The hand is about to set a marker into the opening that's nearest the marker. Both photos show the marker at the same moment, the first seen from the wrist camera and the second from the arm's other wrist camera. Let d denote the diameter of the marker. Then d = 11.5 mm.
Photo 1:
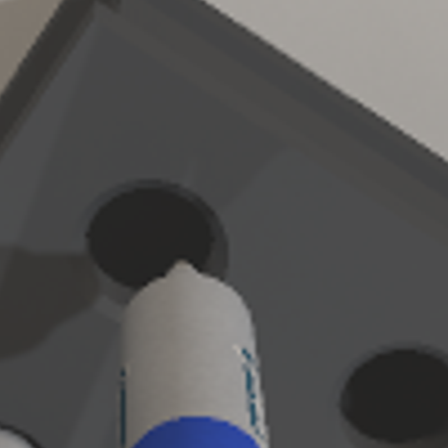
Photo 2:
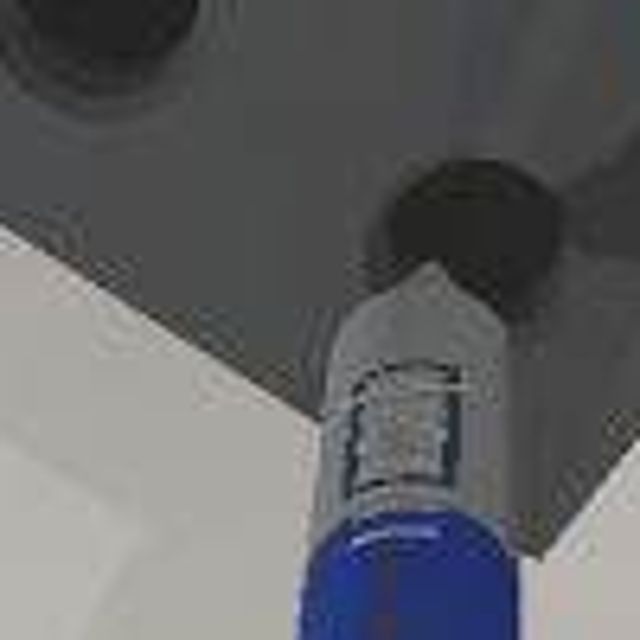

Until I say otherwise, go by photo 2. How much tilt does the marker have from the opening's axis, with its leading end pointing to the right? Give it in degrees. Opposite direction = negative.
1
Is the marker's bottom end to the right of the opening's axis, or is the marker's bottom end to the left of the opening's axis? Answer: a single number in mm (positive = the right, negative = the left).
-3
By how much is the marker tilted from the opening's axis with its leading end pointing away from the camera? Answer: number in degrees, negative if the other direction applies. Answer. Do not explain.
0
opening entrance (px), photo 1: (149, 255)
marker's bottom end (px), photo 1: (182, 267)
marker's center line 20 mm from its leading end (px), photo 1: (187, 349)
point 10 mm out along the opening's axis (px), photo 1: (147, 294)
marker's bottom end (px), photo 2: (430, 268)
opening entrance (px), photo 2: (477, 254)
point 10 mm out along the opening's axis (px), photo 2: (479, 312)
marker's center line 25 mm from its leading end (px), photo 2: (421, 428)
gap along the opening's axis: 3 mm
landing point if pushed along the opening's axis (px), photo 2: (430, 252)
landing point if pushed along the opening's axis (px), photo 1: (182, 256)
